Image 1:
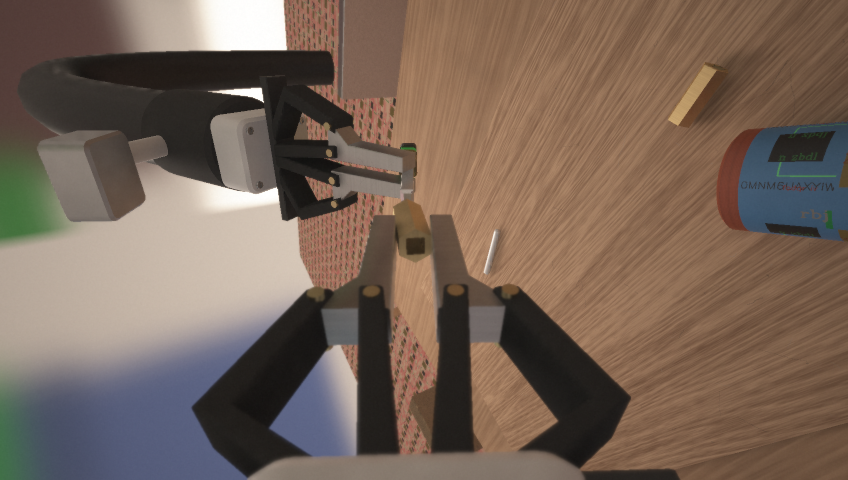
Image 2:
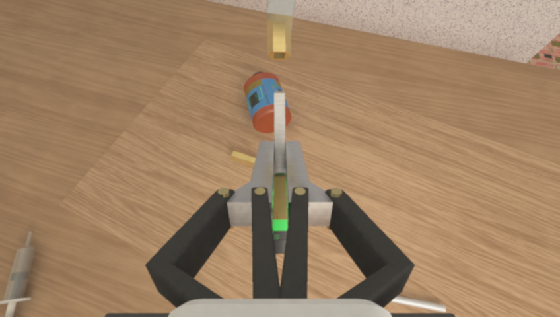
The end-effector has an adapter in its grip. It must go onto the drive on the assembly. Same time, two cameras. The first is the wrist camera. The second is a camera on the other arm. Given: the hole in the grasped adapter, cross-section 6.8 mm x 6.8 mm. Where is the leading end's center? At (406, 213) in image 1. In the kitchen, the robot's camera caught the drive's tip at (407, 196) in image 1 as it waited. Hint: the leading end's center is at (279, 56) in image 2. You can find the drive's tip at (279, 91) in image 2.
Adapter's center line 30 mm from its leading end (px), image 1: (415, 244)
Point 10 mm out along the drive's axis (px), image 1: (407, 204)
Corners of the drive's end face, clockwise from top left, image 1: (401, 191), (412, 191), (412, 202), (401, 202)
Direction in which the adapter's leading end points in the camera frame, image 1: [-0.14, -0.44, 0.89]
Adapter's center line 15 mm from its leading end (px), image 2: (278, 30)
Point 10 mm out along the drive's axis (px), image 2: (279, 74)
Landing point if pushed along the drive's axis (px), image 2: (279, 91)
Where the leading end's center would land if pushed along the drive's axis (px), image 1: (407, 197)
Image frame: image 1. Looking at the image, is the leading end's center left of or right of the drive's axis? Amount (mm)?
0 mm
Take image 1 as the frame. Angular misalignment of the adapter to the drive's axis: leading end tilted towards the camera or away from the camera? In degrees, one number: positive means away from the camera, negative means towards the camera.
0
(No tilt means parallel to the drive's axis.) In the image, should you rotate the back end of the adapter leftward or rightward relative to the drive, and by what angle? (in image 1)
Leftward, 6°
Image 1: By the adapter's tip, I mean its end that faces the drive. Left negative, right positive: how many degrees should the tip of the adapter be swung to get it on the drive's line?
6°
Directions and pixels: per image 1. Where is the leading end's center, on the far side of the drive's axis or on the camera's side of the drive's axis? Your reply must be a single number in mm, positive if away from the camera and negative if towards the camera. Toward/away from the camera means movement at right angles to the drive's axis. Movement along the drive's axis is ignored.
0
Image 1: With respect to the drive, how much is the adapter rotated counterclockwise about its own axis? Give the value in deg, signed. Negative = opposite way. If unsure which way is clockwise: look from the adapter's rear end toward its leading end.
0
